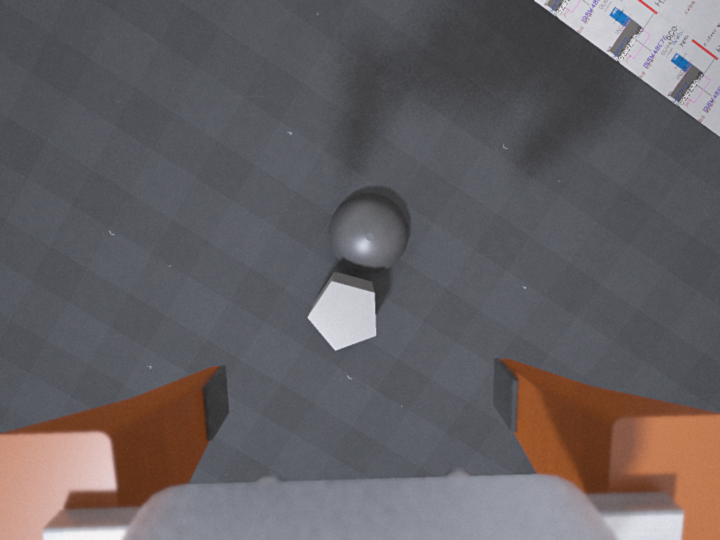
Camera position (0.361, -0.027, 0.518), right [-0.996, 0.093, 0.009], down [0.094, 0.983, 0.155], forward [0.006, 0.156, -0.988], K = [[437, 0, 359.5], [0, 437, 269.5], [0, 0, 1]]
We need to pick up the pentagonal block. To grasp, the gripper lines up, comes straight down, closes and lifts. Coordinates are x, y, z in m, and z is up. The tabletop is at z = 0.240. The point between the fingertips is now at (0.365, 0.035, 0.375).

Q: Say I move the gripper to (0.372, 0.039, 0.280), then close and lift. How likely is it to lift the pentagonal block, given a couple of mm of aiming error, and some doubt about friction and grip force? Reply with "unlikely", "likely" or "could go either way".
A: unlikely

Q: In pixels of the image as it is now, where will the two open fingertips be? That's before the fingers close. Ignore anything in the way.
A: (265, 324) and (428, 319)
